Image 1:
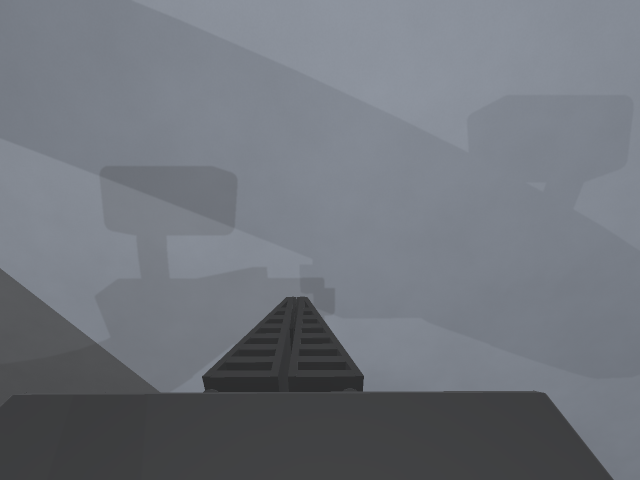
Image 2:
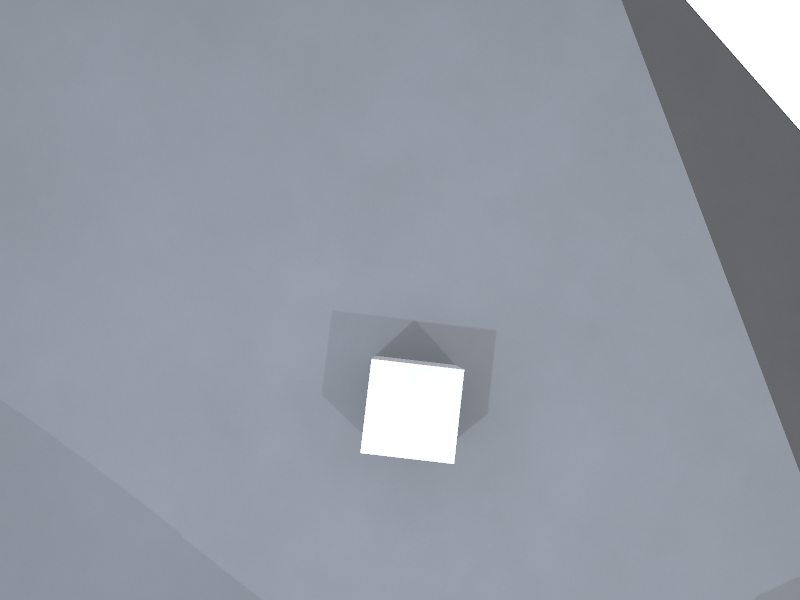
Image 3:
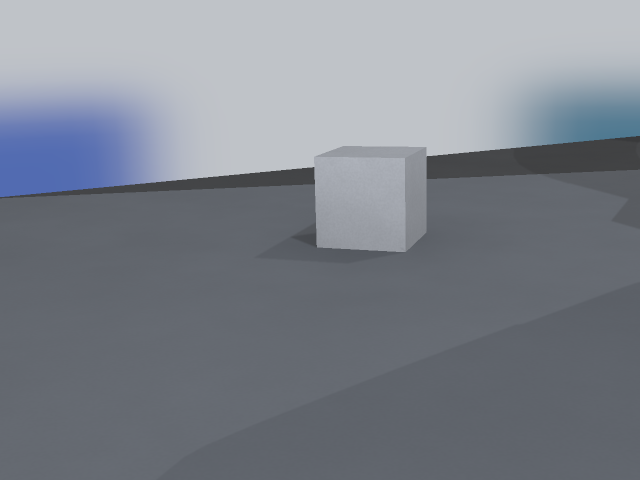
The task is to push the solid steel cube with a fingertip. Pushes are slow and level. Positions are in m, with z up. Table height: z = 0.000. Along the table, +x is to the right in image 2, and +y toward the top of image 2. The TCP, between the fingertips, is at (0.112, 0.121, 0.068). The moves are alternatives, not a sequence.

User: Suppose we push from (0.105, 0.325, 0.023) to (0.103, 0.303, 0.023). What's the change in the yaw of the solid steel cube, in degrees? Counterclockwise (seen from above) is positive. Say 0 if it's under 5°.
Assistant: -14

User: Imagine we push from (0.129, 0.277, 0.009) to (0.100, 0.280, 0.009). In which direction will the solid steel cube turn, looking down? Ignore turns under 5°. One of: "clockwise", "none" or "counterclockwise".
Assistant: clockwise
